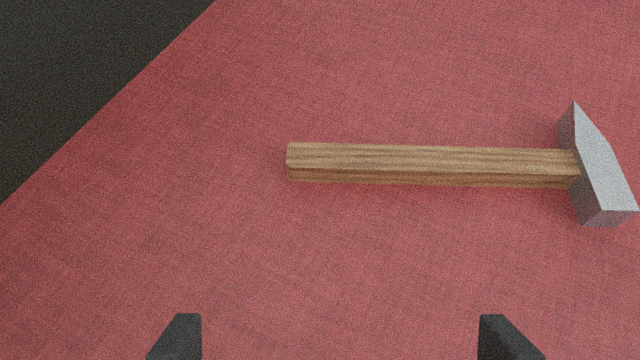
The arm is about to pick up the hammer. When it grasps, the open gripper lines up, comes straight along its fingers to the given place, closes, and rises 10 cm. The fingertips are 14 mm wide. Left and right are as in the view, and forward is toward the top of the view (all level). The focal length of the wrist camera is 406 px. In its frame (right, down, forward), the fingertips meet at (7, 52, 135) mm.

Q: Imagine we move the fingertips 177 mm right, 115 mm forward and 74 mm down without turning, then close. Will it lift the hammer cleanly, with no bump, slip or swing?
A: Yes

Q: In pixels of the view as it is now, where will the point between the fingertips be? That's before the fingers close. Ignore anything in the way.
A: (601, 174)

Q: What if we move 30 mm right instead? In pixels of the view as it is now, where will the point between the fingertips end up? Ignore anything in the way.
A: (430, 337)

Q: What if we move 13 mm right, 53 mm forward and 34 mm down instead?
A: (361, 233)

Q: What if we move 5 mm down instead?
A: (339, 339)

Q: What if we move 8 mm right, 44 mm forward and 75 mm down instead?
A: (343, 281)
